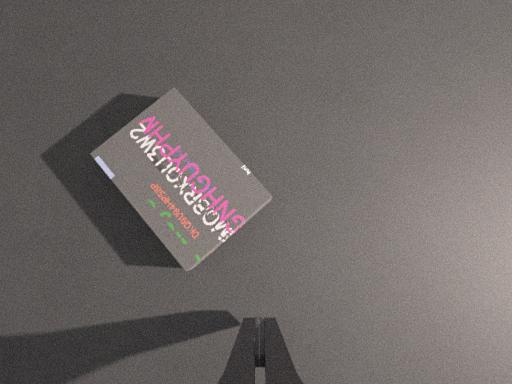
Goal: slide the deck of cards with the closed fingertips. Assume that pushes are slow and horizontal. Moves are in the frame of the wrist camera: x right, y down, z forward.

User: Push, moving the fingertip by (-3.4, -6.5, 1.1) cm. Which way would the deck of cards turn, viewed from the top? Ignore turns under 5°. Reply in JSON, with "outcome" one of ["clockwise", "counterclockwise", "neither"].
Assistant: {"outcome": "neither"}

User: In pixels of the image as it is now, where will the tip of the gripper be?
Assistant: (199, 200)

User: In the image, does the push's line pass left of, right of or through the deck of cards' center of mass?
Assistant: Through it
